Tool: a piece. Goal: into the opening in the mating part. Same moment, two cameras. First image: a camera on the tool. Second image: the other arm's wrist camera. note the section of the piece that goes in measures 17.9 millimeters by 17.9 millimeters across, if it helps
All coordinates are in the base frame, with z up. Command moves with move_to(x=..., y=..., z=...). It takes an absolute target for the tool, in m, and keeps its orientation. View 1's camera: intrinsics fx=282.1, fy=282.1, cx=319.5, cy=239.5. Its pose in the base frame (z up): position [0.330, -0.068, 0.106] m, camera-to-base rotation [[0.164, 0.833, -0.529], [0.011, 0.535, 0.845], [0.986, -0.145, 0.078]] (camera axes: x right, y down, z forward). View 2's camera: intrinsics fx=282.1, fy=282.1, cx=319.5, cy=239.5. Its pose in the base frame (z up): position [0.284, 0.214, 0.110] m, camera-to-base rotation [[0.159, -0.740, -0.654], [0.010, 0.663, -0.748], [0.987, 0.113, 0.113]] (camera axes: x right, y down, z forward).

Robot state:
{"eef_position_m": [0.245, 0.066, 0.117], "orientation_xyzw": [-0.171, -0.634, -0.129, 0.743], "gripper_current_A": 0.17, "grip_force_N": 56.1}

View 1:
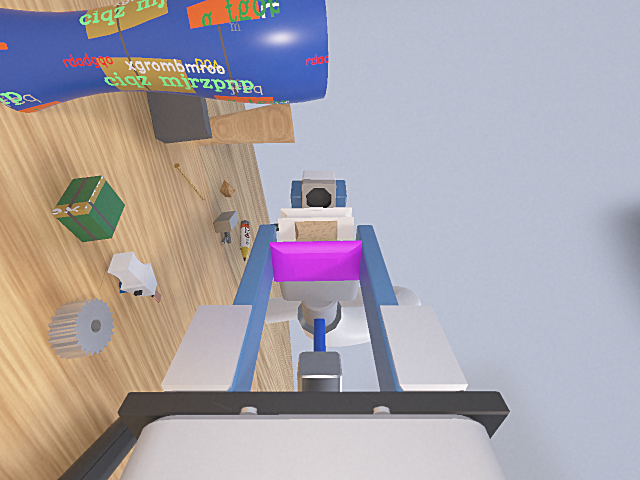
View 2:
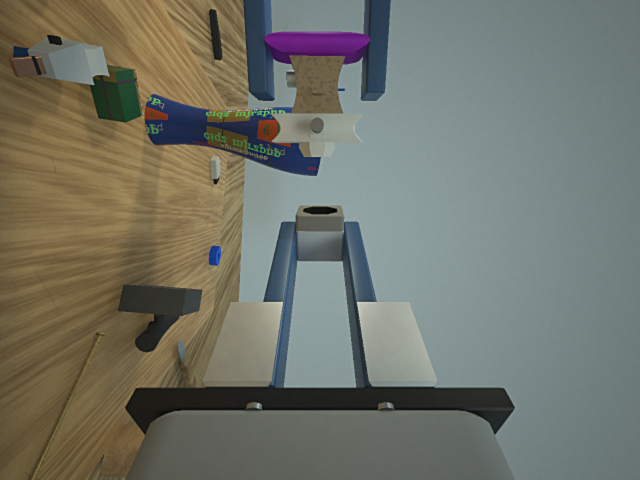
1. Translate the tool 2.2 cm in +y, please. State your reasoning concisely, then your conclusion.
Now at [0.245, 0.066, 0.117]
Move by [0.000, 0.022, 0.000]
x: 0.245 + 0.000 = 0.245
y: 0.066 + 0.022 = 0.088
z: 0.117 + 0.000 = 0.117
Answer: move_to(x=0.245, y=0.088, z=0.117)
